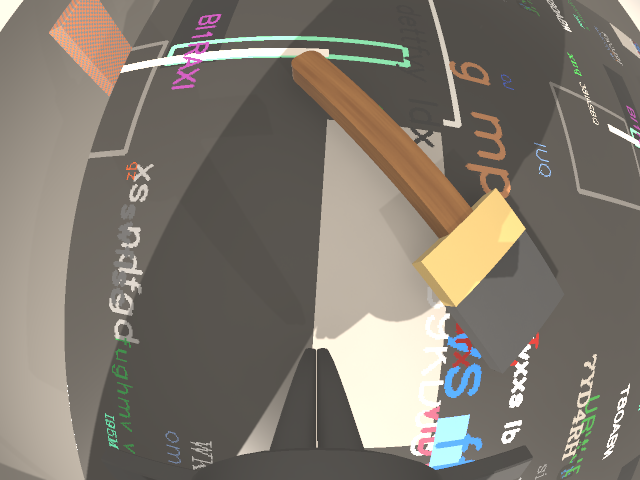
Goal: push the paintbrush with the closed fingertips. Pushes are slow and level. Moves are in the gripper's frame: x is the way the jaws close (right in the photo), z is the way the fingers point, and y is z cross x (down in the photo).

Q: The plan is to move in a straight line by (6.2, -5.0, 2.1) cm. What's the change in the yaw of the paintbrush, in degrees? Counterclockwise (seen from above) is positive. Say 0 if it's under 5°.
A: 0
